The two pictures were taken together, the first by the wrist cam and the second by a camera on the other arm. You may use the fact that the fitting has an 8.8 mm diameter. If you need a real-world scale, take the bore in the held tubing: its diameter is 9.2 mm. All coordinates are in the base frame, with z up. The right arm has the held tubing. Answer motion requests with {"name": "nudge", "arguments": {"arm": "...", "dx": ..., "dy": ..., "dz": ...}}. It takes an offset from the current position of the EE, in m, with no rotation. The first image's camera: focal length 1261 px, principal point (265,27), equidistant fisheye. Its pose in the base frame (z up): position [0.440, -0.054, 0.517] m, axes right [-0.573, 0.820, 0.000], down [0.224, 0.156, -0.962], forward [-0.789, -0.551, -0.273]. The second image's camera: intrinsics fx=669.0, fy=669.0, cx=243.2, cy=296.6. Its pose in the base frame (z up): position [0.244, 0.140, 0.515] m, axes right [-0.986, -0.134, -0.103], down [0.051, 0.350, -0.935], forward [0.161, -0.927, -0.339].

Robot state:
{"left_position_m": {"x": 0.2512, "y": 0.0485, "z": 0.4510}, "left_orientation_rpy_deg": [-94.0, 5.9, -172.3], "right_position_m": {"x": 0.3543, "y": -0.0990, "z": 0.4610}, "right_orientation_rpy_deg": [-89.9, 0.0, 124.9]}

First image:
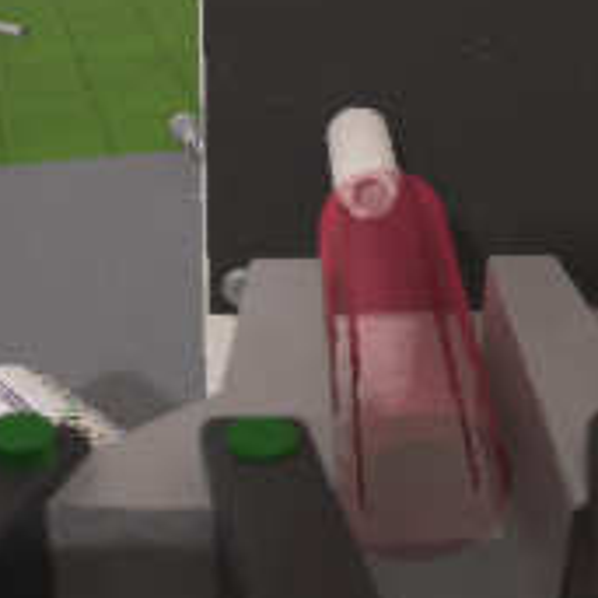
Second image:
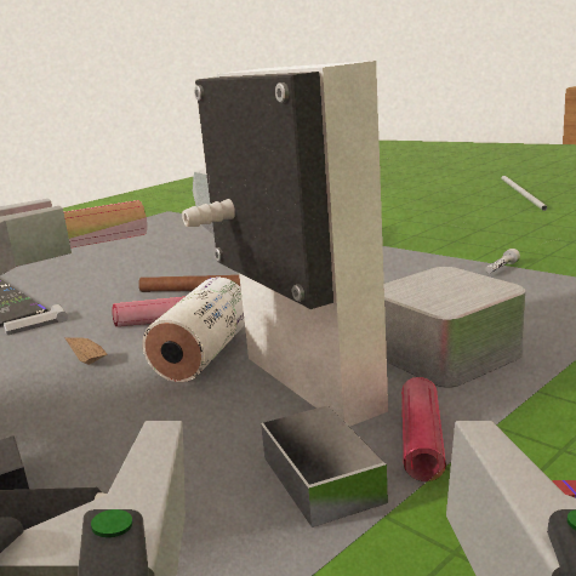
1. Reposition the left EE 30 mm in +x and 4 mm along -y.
{"name": "nudge", "arguments": {"arm": "left", "dx": 0.0300, "dy": -0.0040, "dz": 0.0000}}
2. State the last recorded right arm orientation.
[-89.9, 0.0, 124.9]
